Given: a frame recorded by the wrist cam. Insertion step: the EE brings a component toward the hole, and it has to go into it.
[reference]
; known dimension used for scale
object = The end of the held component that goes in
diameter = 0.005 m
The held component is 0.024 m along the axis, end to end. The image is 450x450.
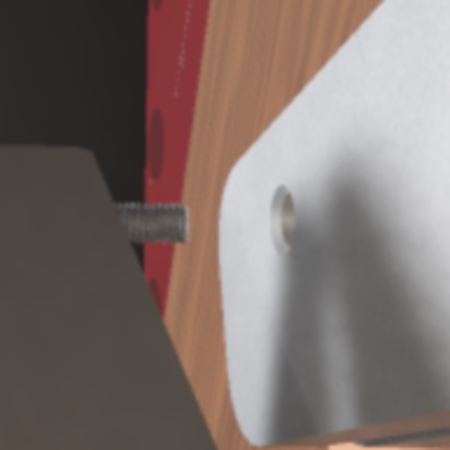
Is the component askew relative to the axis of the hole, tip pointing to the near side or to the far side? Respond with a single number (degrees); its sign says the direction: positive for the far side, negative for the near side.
0
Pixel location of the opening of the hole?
(281, 219)
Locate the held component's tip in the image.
(184, 223)
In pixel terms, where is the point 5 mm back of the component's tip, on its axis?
(142, 223)
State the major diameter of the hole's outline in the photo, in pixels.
54
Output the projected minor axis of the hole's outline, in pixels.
19
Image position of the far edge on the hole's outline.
(272, 219)
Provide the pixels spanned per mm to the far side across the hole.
2.9
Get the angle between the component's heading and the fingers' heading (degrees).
90
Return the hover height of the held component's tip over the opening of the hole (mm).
11.8
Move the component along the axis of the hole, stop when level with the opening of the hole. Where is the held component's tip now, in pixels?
(282, 224)
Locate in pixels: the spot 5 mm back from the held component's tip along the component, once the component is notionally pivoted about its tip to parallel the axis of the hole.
(142, 223)
